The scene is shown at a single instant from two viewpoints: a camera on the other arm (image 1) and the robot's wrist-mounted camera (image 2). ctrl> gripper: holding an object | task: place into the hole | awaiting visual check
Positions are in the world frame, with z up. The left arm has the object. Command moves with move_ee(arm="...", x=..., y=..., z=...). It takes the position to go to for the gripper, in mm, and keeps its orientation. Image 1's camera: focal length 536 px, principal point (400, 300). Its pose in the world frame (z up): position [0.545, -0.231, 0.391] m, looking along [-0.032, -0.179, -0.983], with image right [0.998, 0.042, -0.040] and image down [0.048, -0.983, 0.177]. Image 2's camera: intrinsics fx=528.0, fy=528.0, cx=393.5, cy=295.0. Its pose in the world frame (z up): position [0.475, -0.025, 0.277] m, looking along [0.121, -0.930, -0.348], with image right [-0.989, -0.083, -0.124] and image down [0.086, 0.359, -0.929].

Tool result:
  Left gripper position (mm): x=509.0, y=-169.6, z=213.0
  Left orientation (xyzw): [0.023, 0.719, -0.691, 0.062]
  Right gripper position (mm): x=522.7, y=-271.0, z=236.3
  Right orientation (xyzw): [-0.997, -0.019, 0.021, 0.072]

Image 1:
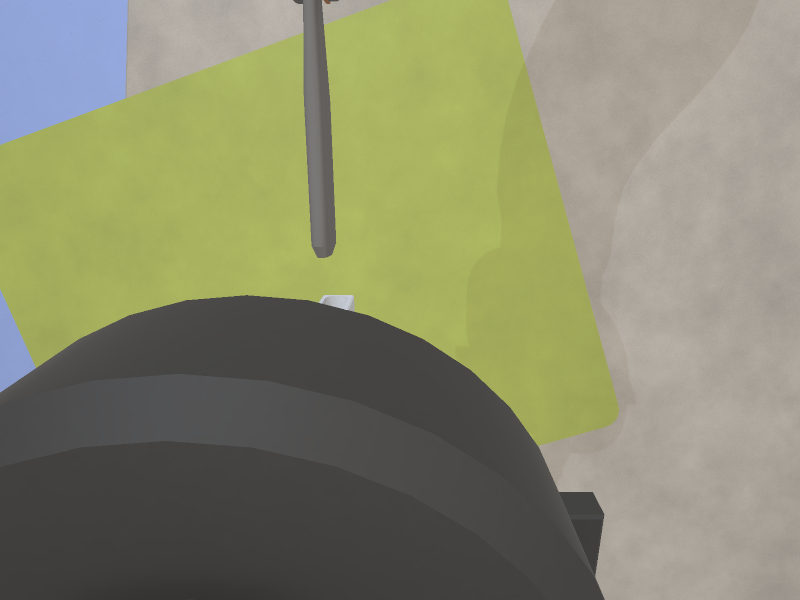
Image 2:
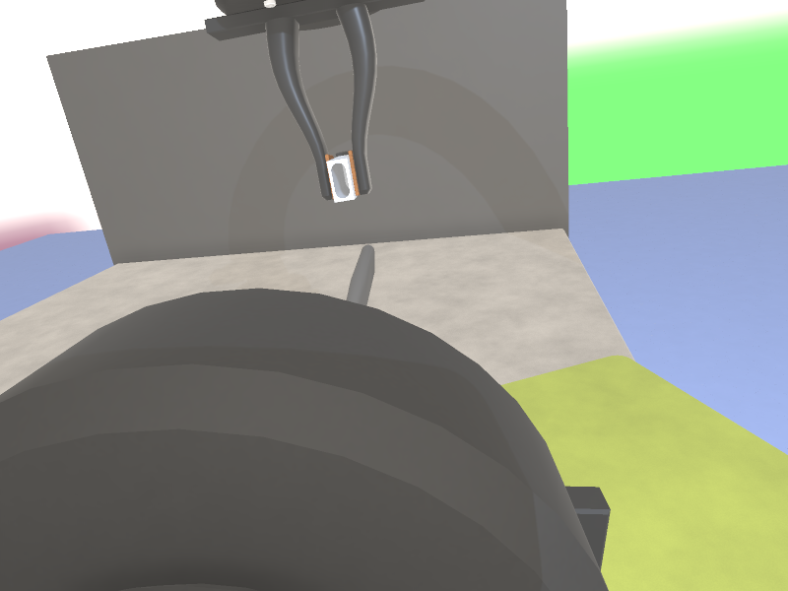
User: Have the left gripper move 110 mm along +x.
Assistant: move_ee(arm="left", x=619.0, y=-169.6, z=213.0)
